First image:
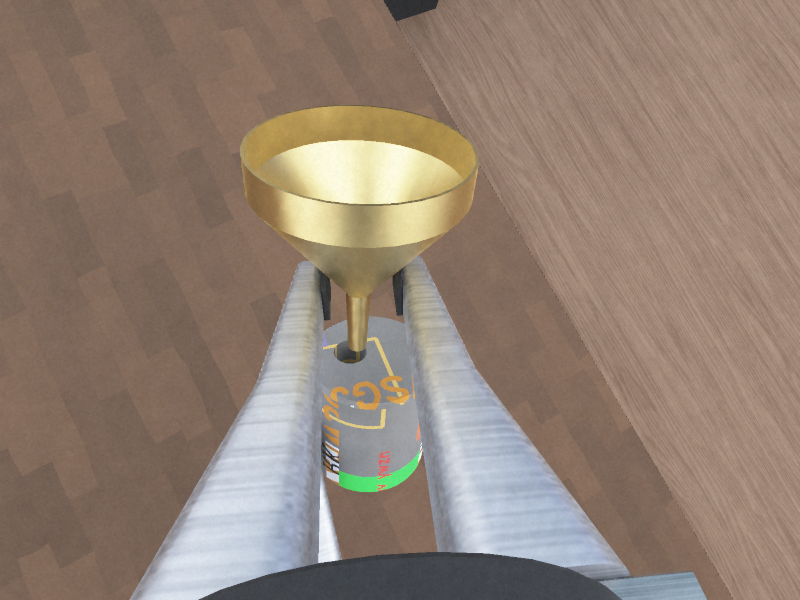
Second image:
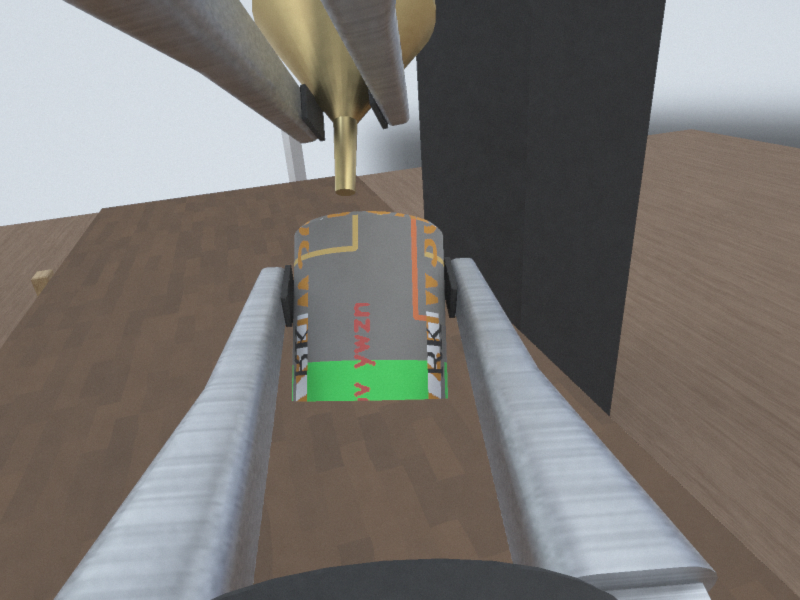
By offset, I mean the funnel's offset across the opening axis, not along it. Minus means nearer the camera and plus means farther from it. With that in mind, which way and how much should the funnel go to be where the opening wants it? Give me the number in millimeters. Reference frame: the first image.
+8 mm
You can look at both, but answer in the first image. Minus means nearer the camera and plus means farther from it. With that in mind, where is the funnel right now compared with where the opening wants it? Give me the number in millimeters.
-8 mm
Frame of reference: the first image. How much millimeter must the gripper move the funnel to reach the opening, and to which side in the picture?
2 mm to the left
